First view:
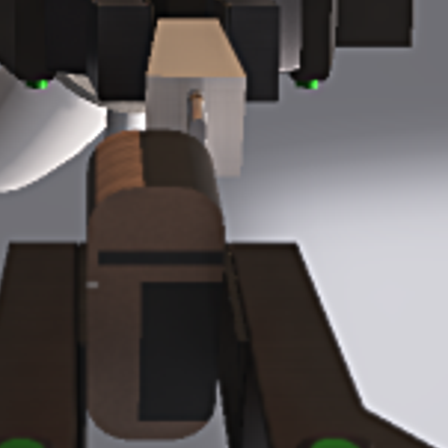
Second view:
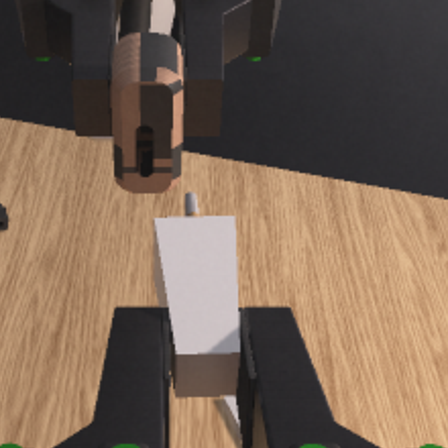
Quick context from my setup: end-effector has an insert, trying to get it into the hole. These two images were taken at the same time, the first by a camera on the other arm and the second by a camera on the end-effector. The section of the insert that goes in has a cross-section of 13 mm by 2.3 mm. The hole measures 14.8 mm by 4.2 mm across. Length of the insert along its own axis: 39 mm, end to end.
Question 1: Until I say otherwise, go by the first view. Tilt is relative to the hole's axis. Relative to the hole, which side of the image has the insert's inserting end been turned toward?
Left
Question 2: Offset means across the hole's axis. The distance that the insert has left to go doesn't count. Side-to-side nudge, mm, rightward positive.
-8.4 mm
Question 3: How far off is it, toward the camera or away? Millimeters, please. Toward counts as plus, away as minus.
-5.2 mm
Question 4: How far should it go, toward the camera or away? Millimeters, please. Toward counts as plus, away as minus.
+5.2 mm
